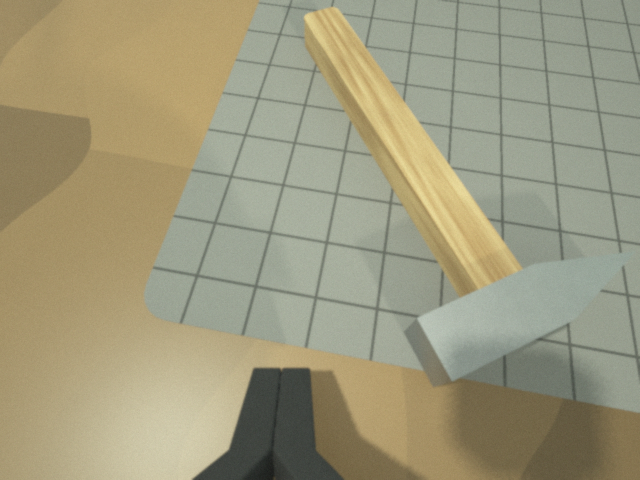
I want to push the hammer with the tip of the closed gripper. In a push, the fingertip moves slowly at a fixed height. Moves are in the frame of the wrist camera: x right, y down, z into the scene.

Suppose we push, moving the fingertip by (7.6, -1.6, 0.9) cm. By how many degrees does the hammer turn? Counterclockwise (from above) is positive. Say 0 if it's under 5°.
23

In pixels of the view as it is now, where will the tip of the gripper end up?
(506, 326)

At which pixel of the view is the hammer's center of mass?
(490, 289)

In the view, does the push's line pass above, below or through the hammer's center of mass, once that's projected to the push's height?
Below it

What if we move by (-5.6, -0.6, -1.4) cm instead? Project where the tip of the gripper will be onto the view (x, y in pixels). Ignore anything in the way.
(78, 381)

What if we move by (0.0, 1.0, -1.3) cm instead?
(277, 437)

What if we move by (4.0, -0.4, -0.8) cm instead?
(413, 381)

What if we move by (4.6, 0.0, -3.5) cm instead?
(470, 440)
